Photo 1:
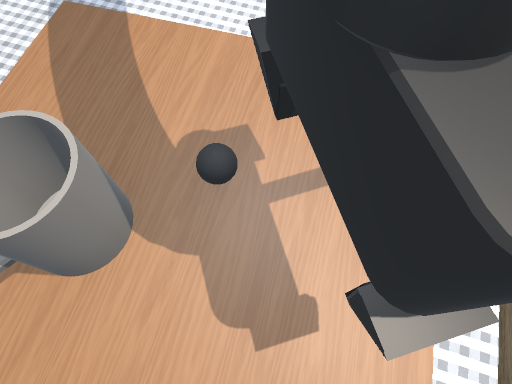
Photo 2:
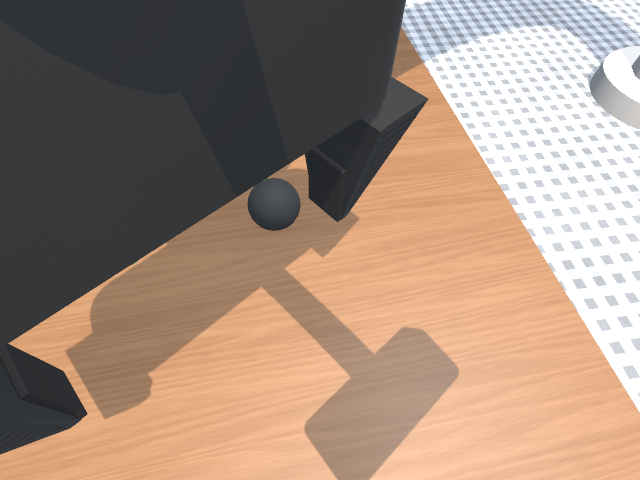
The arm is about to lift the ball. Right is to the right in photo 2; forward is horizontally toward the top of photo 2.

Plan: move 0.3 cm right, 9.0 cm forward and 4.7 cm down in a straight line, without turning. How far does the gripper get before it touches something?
All the way
